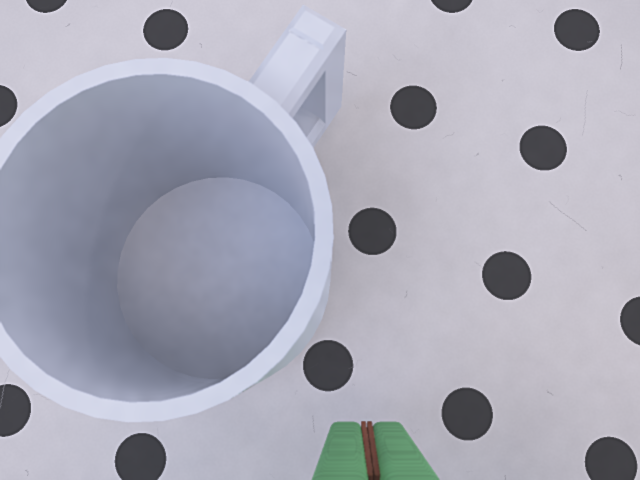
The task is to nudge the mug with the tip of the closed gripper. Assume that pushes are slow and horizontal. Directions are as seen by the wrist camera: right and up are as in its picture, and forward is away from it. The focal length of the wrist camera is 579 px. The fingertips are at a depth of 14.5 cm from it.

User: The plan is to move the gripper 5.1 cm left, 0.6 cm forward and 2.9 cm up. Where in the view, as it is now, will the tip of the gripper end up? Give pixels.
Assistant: (167, 320)

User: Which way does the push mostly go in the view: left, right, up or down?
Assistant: left

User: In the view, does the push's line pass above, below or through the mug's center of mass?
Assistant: Below it

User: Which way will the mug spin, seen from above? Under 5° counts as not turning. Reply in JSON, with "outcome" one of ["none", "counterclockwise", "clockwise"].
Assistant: {"outcome": "clockwise"}

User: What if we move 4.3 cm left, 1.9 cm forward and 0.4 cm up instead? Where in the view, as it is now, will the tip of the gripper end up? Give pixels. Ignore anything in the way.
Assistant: (207, 405)
